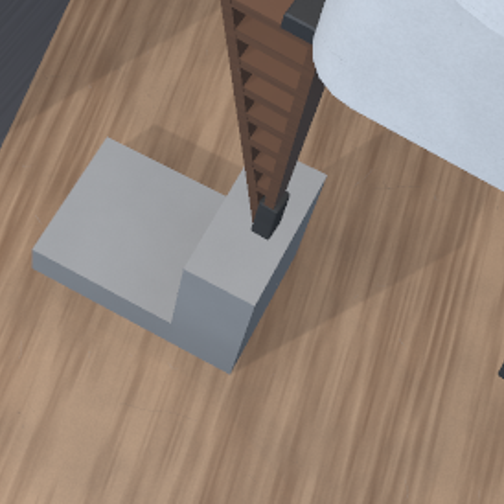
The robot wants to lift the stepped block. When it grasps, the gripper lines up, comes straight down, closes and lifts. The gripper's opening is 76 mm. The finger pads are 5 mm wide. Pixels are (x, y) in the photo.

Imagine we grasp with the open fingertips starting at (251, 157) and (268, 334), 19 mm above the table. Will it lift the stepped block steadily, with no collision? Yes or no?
No
